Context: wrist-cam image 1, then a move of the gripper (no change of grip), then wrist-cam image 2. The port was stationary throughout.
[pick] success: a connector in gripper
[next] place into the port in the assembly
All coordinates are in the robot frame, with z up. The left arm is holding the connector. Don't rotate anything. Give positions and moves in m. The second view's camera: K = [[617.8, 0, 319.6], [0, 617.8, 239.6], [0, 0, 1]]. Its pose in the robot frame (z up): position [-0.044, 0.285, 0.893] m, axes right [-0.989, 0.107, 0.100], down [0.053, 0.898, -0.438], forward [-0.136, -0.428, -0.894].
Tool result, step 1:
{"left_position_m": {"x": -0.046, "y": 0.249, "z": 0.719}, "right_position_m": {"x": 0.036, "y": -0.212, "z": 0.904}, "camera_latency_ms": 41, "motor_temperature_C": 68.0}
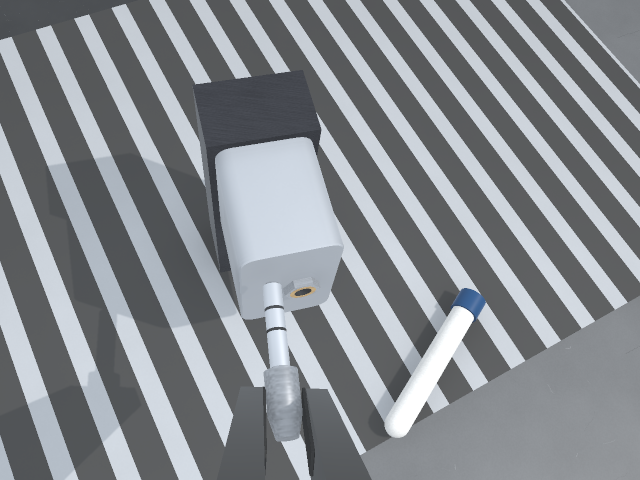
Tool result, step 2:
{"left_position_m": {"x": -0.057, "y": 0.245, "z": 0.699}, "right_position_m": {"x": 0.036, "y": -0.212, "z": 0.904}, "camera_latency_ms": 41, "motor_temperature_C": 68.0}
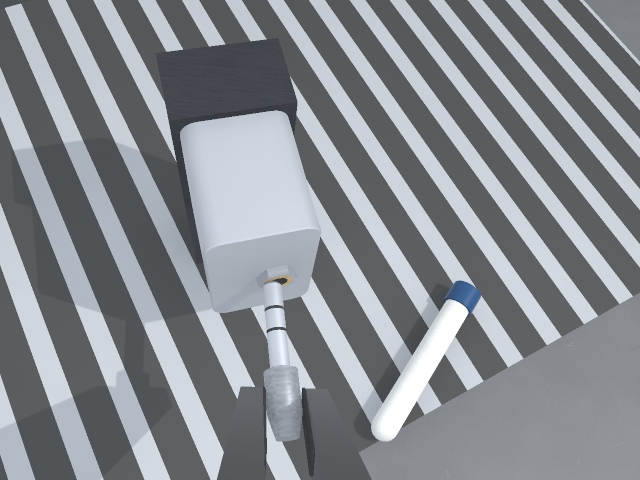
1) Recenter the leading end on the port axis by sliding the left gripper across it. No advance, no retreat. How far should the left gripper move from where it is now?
{"x": -0.002, "y": 0.000, "z": -0.001}
